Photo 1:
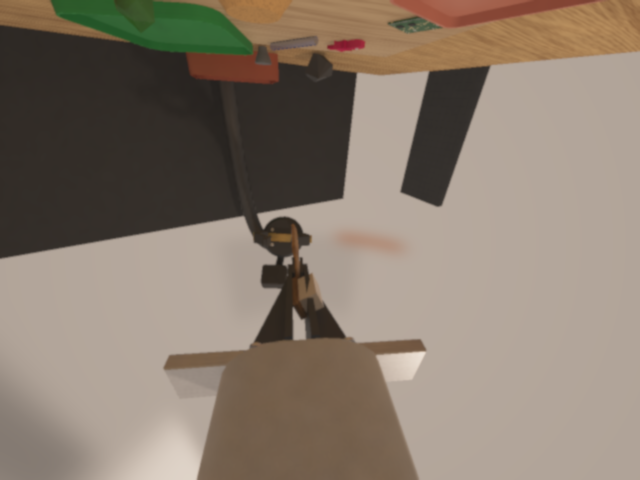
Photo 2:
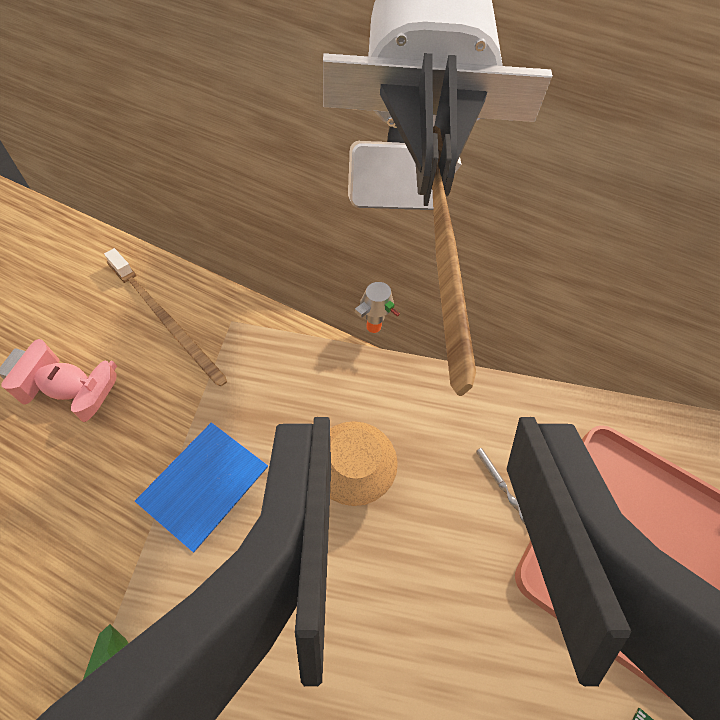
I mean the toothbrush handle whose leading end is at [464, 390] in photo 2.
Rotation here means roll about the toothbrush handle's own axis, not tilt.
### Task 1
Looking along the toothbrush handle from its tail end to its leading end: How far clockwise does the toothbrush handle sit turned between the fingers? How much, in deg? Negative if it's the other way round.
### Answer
-26.0
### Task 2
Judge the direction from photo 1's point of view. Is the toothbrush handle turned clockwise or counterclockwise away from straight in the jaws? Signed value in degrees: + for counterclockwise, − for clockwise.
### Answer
26.0
